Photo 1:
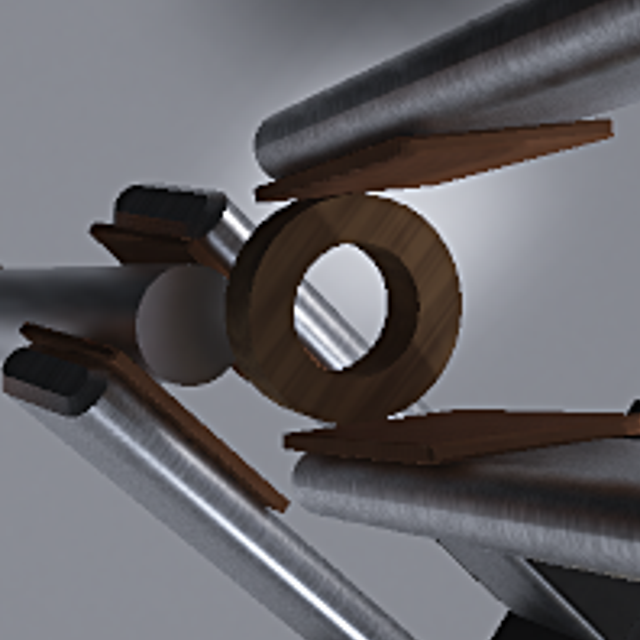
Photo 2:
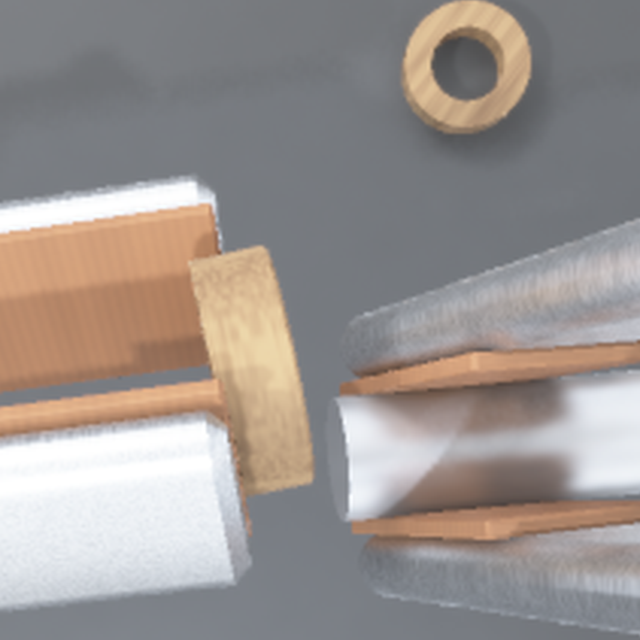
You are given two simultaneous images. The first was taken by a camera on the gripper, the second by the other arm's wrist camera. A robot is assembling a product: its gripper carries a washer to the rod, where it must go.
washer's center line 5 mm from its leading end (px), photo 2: [232, 376]
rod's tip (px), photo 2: [337, 459]
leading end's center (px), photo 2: [288, 364]
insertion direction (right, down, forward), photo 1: [-0.38, -0.07, 0.92]

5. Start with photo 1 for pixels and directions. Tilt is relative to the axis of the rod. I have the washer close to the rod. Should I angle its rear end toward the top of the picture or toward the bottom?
Top

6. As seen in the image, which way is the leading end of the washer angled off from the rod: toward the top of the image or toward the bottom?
top
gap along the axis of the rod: 4.9 mm
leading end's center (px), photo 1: [327, 305]
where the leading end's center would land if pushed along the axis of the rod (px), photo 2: [344, 359]
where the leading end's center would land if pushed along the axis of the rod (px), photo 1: [300, 305]
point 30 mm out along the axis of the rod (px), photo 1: [366, 335]

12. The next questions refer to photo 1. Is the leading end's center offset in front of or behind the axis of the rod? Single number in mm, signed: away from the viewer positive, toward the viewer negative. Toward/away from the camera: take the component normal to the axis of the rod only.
11.9

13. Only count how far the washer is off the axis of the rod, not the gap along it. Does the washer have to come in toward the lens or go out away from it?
in
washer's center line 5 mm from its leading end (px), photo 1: [349, 309]

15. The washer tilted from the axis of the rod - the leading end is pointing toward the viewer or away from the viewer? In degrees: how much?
7.5° away
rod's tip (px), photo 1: [191, 325]

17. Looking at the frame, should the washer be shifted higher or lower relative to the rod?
Lower

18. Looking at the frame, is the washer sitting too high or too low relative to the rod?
Too high

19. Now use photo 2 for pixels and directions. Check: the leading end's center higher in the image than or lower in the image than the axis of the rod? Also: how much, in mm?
8.9 mm higher

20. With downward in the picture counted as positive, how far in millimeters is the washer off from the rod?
-8.9 mm
